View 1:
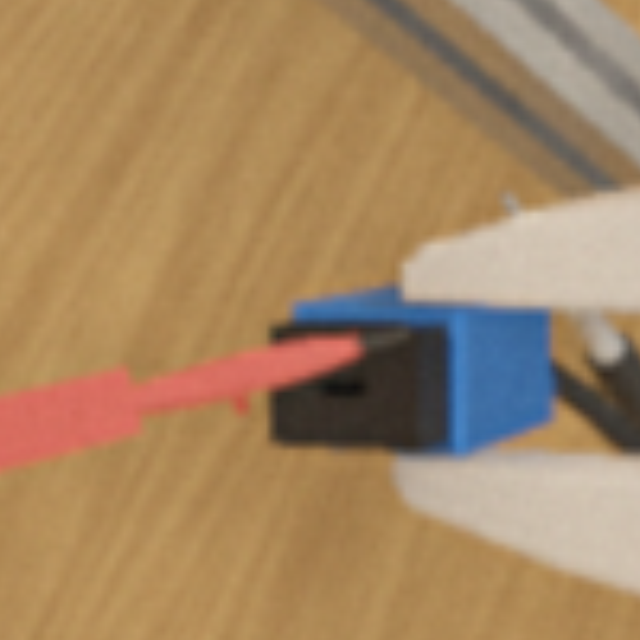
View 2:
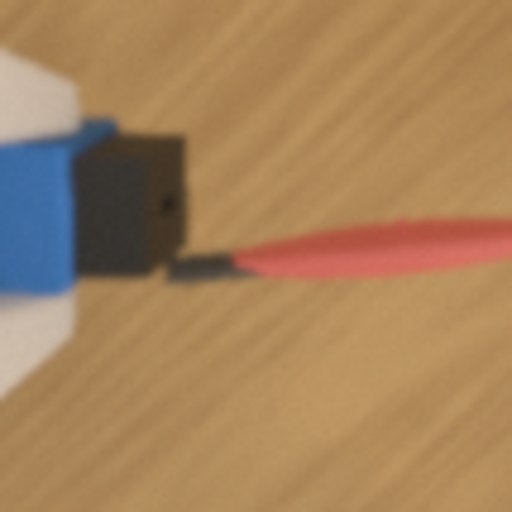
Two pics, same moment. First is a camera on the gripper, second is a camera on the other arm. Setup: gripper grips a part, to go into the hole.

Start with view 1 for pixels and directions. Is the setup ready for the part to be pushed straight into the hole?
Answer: Not yet. Tilt the part's back end 15 degrees toward the viewer, pivoting on its tip. Twist it 17 degrees clockwise, as seen from its back end. Shift the part 3.7 mm toward the bottom of the picture and 7.8 mm away from the viewer. Then guide it straight in.
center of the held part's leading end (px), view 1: (394, 337)
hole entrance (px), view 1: (342, 388)
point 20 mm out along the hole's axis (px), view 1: (256, 412)
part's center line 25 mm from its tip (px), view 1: (233, 377)
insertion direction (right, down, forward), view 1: [0.41, 0.03, 0.91]
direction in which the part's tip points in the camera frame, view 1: [0.62, -0.04, 0.78]
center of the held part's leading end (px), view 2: (165, 270)
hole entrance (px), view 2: (168, 203)
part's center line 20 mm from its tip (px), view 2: (357, 251)
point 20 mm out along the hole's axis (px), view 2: (351, 207)
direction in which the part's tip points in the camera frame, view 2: [-0.99, 0.08, -0.07]
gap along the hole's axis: 1.5 mm
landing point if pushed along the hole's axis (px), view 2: (152, 269)
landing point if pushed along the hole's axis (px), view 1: (400, 335)
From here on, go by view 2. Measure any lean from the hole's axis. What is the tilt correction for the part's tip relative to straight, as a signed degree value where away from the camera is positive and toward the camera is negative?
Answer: +13°
